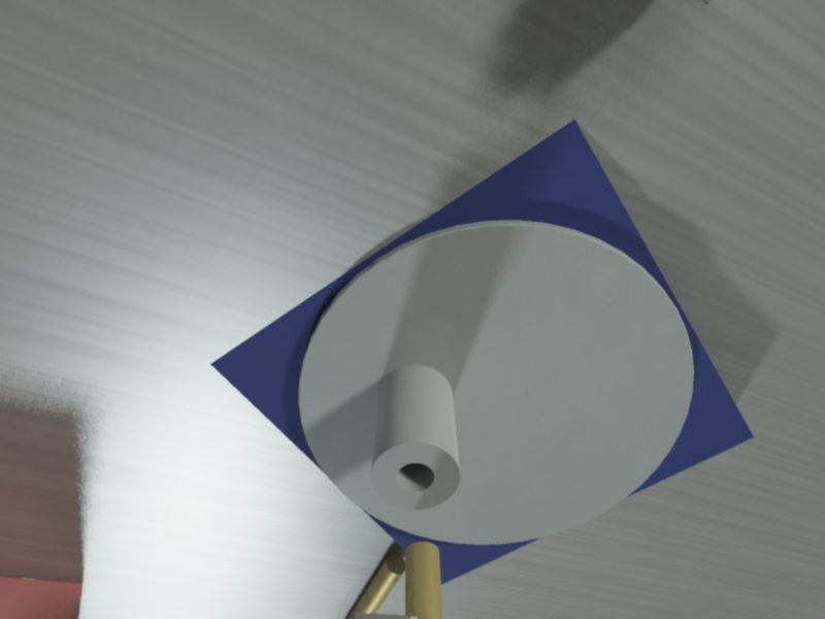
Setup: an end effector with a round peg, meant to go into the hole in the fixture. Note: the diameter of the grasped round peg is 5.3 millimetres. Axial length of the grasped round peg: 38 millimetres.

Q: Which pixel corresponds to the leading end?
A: (422, 551)

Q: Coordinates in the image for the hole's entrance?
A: (415, 477)

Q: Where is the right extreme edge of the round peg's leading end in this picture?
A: (438, 551)

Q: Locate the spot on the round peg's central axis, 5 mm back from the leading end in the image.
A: (423, 582)

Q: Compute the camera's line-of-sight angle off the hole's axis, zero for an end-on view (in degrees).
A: 44.2°

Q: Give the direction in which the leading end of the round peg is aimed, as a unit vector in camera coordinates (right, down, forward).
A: [-0.03, -0.57, 0.82]

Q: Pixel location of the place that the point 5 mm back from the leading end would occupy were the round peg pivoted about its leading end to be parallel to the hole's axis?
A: (422, 580)

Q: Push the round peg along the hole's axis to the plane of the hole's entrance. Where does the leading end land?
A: (421, 535)

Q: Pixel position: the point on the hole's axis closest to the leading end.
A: (415, 492)

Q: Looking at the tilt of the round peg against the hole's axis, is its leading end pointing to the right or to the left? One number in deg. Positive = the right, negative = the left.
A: -0.8

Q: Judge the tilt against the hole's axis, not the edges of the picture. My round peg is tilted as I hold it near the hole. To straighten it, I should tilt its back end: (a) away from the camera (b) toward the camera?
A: b

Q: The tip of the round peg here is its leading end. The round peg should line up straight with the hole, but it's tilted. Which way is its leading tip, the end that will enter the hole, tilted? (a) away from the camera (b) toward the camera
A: b

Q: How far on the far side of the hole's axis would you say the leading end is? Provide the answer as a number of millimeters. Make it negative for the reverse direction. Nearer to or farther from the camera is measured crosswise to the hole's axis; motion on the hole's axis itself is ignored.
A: +12.5
